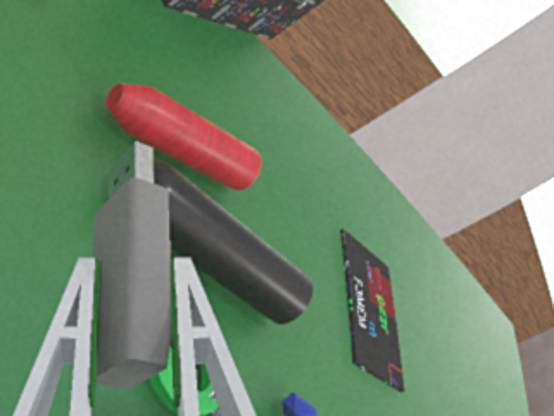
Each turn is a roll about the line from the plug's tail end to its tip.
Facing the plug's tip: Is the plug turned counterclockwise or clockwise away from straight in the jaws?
Counterclockwise
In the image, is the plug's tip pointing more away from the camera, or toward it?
Away
